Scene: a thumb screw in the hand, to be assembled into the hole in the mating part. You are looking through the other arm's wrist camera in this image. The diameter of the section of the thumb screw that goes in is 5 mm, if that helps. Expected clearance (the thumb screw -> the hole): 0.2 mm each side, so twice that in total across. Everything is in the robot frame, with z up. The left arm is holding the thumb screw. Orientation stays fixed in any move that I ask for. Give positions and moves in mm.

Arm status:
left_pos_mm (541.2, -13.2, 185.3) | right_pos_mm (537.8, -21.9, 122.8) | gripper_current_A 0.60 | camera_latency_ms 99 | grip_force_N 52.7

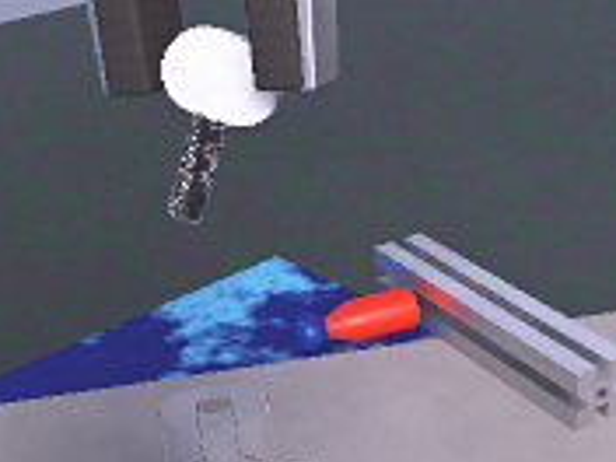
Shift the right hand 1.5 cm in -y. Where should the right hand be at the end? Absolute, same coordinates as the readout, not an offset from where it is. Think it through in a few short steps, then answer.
Now at (537.8, -21.9, 122.8)
Move by (0.0, -15.0, 0.0)
x: 537.8 + 0.0 = 537.8
y: -21.9 - 15.0 = -36.9
z: 122.8 + 0.0 = 122.8
Answer: (537.8, -36.9, 122.8)
